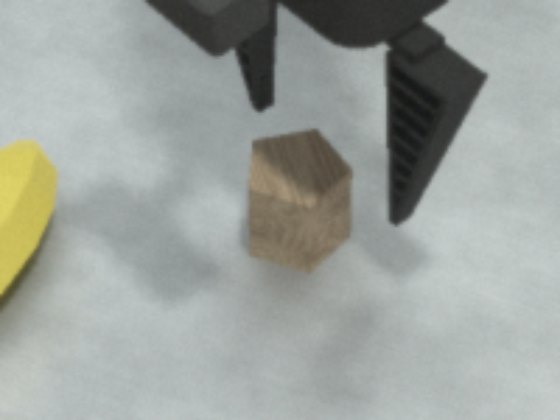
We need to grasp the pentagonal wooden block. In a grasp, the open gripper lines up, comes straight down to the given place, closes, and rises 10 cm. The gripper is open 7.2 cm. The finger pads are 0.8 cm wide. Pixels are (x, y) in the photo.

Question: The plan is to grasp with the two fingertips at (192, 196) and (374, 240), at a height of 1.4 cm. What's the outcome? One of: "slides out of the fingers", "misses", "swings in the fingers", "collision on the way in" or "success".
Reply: success
